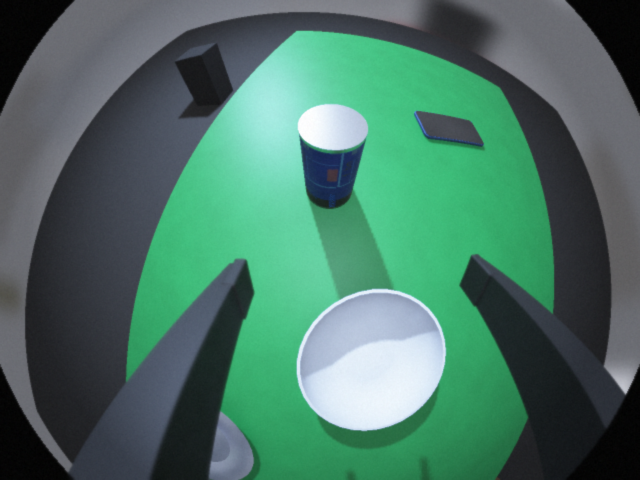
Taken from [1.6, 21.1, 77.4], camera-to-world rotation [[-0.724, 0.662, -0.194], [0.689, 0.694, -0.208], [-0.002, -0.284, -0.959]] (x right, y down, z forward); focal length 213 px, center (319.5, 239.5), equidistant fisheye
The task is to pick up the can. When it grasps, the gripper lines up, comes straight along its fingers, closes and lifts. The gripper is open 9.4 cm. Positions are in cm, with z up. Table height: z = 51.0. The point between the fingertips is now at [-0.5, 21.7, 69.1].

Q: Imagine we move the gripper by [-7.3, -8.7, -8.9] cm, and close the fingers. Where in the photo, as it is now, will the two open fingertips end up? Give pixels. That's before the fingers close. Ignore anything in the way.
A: [284, 169] and [379, 170]

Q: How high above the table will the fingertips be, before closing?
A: 9.2 cm

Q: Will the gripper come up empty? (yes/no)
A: yes
